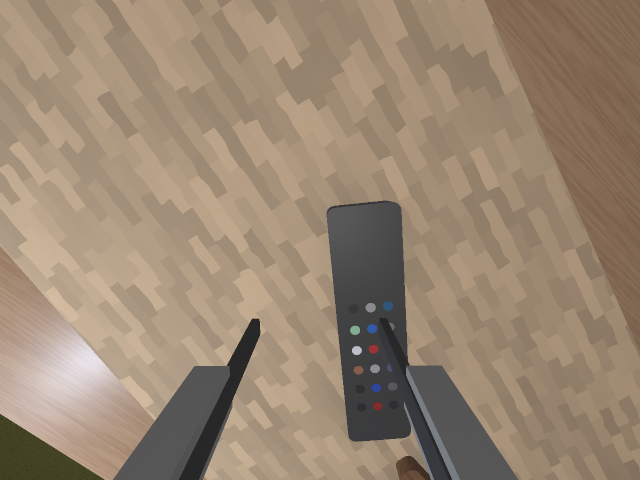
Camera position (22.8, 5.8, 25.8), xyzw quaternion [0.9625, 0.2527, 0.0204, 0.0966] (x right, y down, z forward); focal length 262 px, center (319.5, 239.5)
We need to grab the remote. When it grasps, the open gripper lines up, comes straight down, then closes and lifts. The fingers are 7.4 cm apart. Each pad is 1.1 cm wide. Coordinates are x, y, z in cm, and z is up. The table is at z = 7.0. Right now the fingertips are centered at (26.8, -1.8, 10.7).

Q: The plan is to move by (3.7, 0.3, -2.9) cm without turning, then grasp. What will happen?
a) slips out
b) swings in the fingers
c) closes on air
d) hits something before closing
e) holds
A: e

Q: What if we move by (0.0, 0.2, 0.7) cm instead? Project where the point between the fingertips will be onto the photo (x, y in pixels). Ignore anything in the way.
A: (320, 329)

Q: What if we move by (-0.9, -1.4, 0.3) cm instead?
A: (295, 339)
